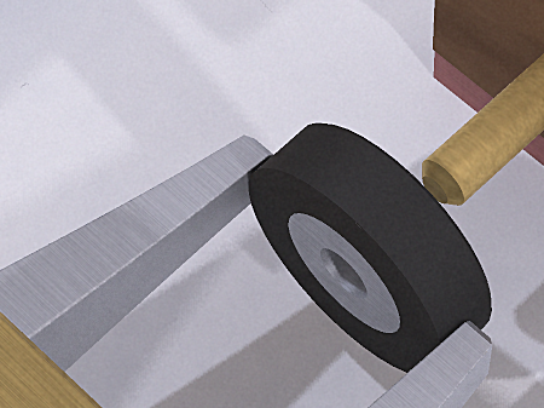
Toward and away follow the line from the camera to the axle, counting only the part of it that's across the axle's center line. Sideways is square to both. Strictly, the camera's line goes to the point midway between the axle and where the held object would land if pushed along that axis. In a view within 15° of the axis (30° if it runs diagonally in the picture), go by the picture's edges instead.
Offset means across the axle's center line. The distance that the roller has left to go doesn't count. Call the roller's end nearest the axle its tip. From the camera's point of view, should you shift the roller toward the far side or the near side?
The near side
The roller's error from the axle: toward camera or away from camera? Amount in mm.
Away from camera, 1.4 mm.
